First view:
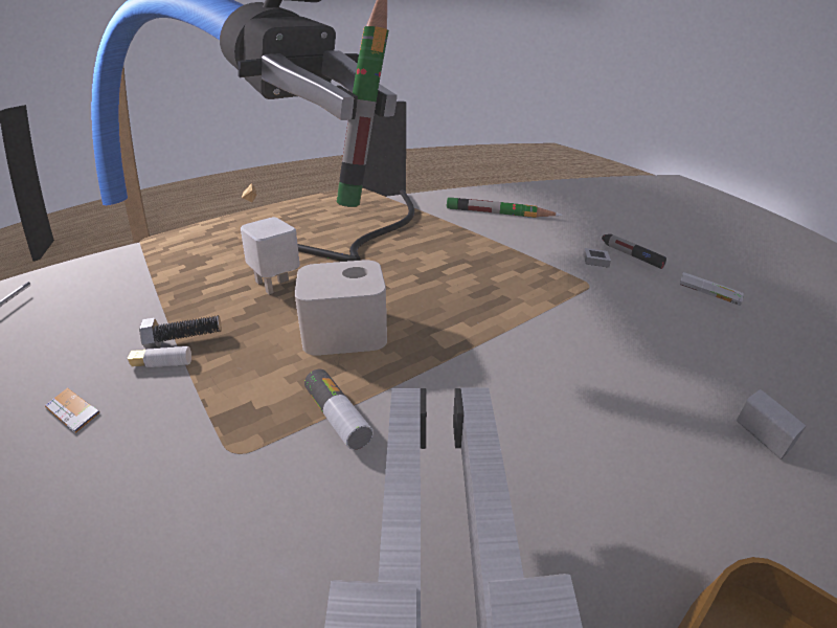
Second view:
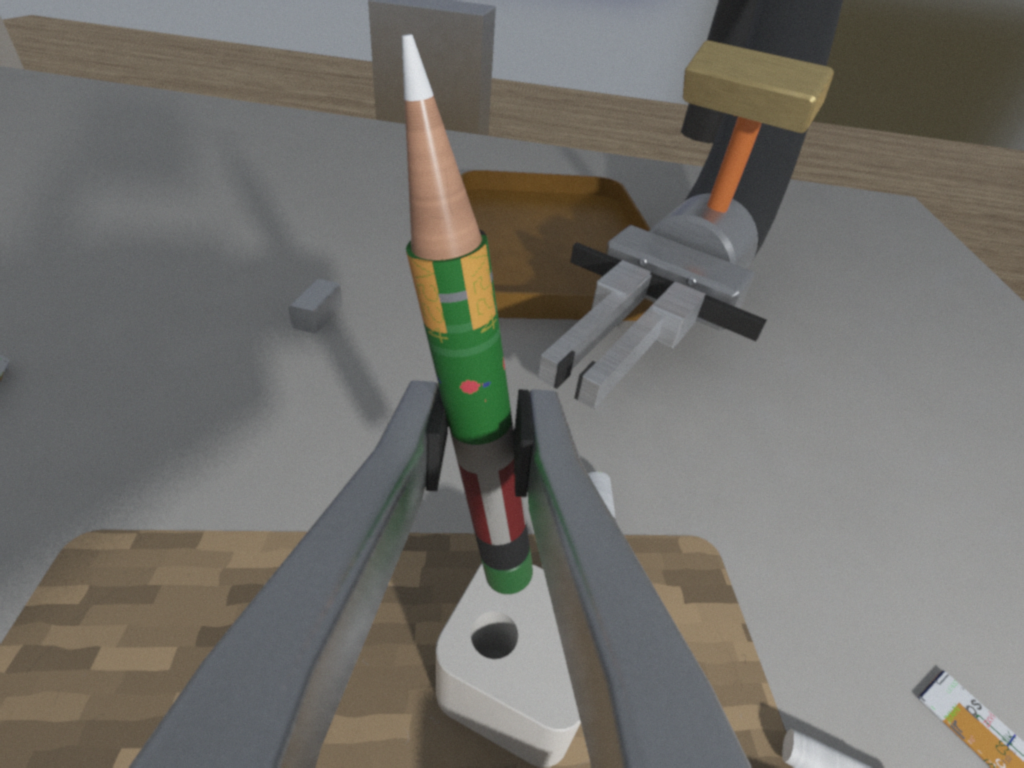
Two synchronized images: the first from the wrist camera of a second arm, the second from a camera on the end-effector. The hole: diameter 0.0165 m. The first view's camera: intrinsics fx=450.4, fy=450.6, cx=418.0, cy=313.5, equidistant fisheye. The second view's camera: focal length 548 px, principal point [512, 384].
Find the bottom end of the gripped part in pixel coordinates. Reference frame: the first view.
[348, 204]

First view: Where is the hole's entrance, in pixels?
[355, 272]

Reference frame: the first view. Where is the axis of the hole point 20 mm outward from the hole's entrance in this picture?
[353, 242]

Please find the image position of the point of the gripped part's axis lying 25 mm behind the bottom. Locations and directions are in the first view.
[353, 162]

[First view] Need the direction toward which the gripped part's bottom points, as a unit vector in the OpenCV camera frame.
[-0.18, 0.89, 0.42]

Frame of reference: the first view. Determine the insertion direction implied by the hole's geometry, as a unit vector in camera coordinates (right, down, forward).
[-0.01, 0.86, 0.52]

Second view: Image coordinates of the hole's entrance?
[494, 634]

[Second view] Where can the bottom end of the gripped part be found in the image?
[509, 574]

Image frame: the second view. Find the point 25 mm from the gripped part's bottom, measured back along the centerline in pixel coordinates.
[499, 522]

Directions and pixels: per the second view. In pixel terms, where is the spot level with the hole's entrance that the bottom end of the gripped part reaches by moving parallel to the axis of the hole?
[498, 640]

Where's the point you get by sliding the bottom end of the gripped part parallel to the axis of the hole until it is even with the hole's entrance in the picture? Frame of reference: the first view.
[351, 271]

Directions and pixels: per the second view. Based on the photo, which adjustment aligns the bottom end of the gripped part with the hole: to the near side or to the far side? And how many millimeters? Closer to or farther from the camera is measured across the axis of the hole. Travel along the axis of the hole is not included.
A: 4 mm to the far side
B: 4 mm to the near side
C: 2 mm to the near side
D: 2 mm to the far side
D

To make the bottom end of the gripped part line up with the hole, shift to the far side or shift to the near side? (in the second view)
far side

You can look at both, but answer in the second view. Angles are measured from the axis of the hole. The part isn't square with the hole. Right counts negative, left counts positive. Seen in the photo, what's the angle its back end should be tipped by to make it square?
-11°

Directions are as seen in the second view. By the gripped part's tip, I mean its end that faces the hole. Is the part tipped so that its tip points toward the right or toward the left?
Its tip points toward the right.

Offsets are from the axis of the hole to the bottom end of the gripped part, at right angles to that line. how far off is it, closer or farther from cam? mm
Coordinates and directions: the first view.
farther, 1 mm
